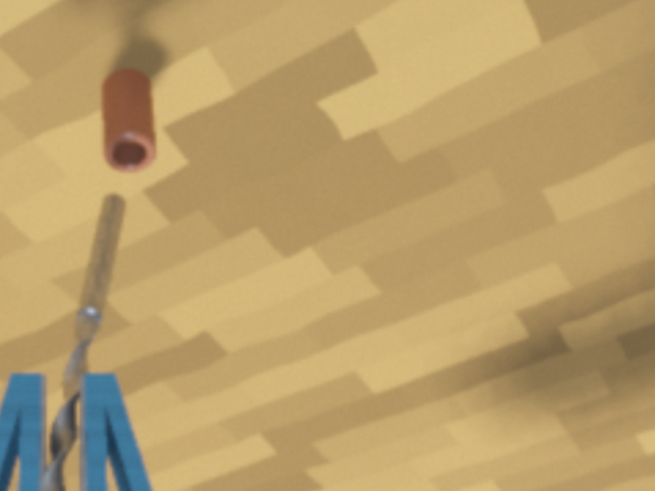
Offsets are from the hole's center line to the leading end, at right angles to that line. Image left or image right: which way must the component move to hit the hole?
Image right
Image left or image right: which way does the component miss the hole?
Image left
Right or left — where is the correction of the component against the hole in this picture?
Right
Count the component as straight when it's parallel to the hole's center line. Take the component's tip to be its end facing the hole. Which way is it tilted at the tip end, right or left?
right
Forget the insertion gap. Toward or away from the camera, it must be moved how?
Toward the camera
